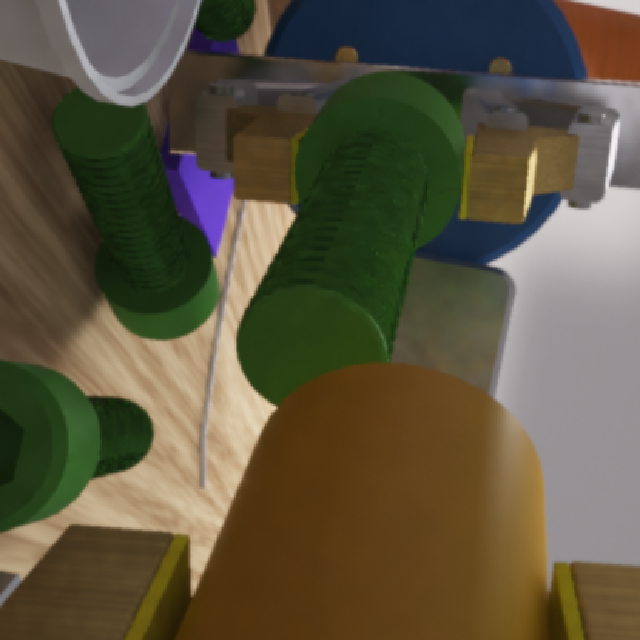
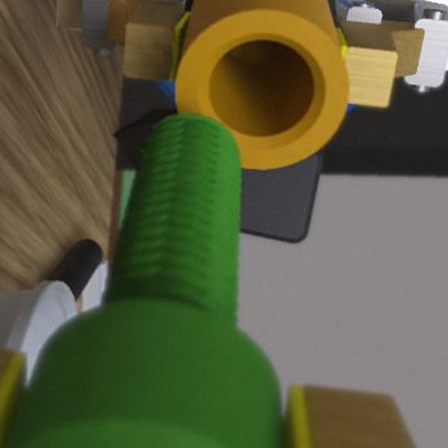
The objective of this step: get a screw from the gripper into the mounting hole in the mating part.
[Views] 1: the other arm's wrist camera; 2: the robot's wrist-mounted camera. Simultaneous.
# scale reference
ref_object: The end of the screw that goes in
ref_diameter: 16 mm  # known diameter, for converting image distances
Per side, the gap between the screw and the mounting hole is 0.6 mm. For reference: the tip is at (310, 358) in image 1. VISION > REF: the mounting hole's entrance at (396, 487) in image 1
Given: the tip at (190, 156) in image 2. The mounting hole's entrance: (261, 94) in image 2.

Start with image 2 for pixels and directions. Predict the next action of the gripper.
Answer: Shift the screw 10.4 mm right and 7.4 mm to the near side. Then slide it straight in.
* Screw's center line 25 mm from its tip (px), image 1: (349, 252)
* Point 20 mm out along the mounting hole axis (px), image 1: (416, 374)
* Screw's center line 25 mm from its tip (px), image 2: (177, 249)
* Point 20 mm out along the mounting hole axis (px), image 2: (262, 152)
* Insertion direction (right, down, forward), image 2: [0.09, -0.50, 0.86]
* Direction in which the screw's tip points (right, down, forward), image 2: [0.09, -0.50, 0.86]
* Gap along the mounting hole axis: 8.9 mm
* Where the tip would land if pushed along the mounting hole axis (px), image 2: (194, 131)
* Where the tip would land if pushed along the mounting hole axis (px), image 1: (291, 408)
